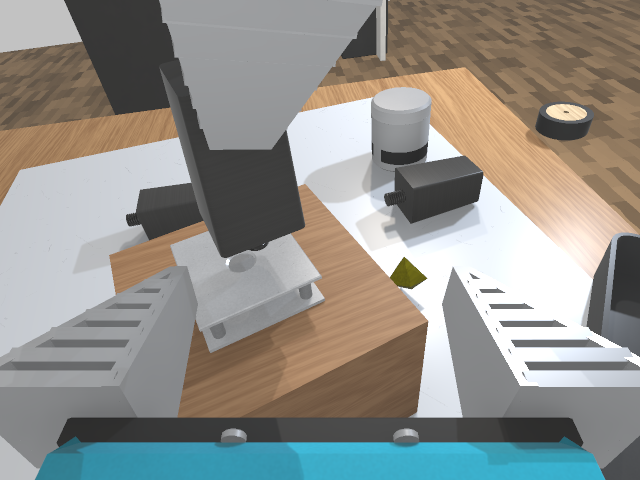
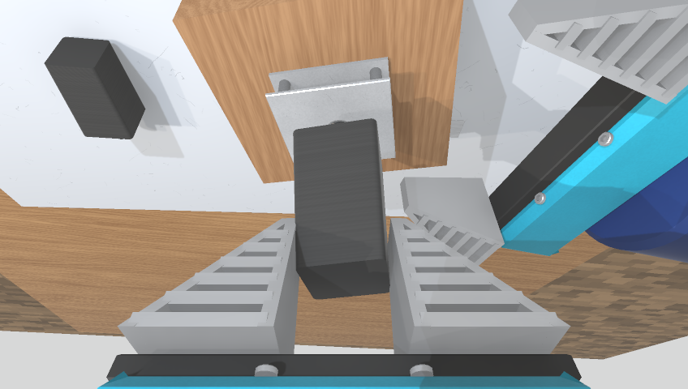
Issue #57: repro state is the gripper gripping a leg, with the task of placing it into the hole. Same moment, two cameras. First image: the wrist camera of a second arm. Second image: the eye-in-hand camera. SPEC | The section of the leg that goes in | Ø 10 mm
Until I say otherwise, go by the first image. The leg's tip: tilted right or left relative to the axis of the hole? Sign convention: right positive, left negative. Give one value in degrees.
-1
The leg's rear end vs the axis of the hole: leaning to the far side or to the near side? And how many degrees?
near side, 2°
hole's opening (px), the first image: [241, 261]
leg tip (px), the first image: [256, 242]
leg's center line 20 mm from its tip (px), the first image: [246, 202]
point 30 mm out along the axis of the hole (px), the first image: [222, 200]
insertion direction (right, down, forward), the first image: [0.10, 0.74, 0.66]
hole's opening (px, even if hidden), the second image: [339, 130]
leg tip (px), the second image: [339, 129]
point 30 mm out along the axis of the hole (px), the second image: [339, 184]
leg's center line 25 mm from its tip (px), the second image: [341, 175]
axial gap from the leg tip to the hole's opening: 7.1 mm
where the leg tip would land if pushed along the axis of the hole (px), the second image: [339, 117]
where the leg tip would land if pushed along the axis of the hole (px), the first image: [260, 255]
